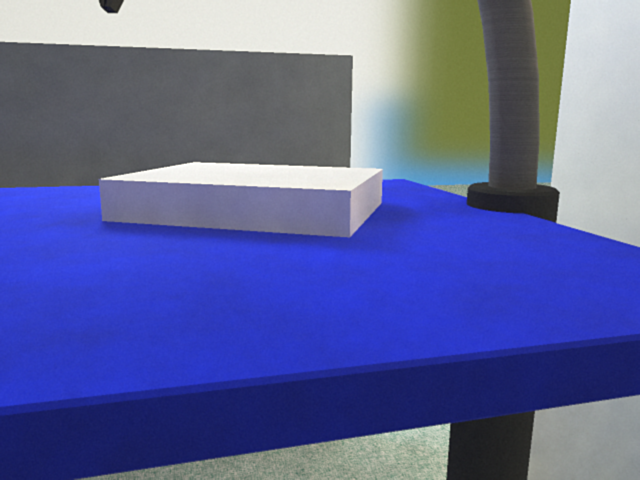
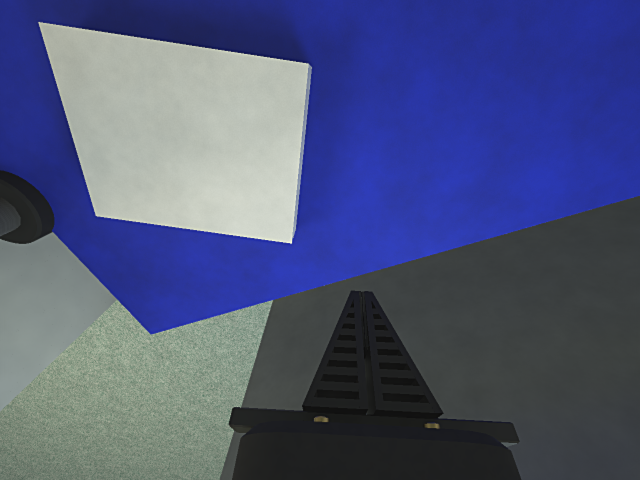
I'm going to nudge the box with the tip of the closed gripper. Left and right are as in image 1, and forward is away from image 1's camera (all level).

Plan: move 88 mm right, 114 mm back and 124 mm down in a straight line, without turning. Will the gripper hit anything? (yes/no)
no
